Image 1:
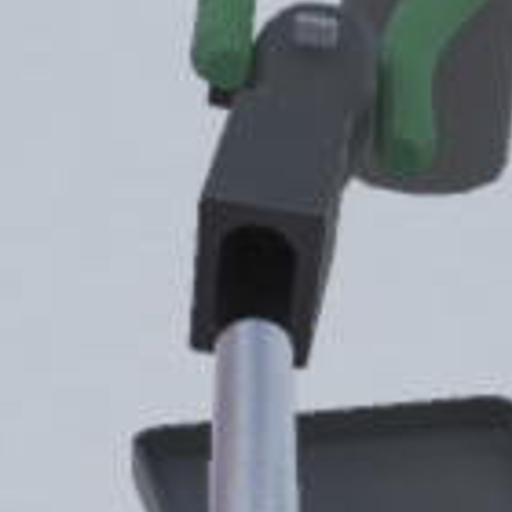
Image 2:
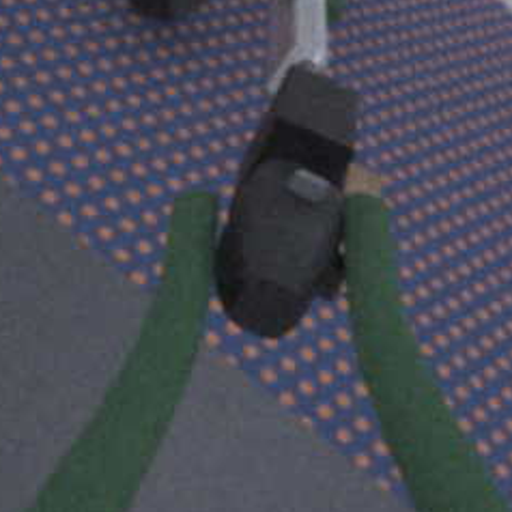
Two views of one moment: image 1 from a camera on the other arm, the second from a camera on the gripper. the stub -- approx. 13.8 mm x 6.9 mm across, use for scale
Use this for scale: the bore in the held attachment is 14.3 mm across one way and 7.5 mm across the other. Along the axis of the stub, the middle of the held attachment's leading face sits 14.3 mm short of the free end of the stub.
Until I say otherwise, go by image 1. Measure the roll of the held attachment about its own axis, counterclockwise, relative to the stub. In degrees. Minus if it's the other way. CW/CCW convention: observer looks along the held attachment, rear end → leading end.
5
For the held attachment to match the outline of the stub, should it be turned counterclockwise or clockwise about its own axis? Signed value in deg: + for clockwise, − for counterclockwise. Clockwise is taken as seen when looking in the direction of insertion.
5
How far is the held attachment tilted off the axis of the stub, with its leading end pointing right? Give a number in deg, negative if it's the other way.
-10
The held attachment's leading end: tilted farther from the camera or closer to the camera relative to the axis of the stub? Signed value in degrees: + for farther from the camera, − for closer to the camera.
7
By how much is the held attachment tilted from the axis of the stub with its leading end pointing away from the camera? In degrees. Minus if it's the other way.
7
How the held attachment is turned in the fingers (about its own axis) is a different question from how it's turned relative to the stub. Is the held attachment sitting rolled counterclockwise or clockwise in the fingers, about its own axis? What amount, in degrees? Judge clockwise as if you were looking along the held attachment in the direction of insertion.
clockwise, 23°
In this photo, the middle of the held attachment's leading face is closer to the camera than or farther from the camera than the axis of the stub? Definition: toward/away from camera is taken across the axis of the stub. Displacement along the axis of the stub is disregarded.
closer
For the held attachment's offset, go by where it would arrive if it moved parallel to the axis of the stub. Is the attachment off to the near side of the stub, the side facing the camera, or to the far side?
near
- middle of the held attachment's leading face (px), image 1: (254,286)
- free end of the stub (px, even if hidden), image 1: (253,377)
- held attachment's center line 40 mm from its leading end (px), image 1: (314,77)
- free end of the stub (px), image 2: (296,82)
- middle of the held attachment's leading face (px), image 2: (300,127)
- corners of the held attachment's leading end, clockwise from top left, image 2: (291,61), (361,94), (309,189), (242,158)
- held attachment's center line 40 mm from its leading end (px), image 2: (274,265)
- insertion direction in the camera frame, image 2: [0.02, -0.65, 0.76]
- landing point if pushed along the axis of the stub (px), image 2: (300,75)
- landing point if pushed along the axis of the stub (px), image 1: (254,362)
